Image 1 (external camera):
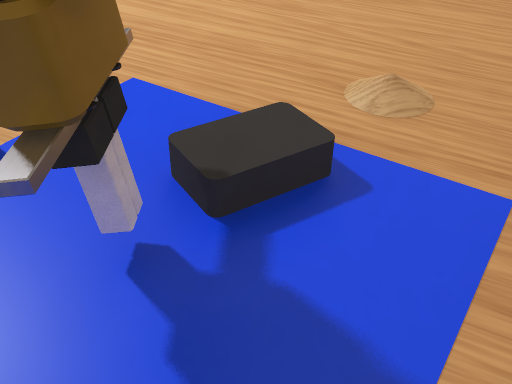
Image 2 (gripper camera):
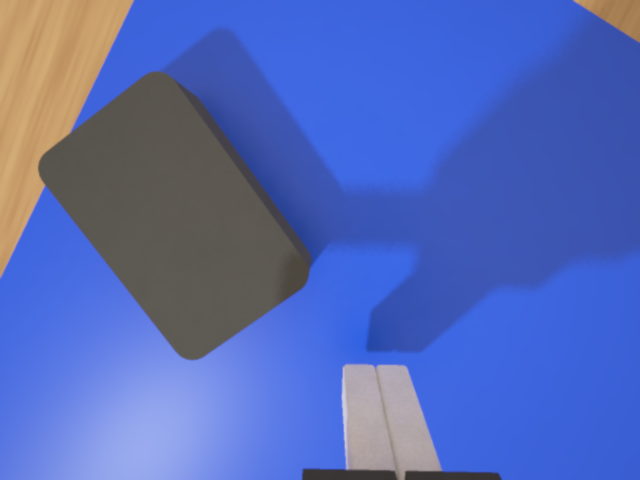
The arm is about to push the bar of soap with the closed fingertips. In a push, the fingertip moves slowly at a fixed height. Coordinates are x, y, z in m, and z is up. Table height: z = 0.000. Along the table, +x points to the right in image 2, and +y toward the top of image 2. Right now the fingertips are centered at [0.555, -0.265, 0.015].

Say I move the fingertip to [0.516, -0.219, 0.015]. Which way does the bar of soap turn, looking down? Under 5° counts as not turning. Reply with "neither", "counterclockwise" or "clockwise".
counterclockwise

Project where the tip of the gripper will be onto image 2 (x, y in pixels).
[255, 245]
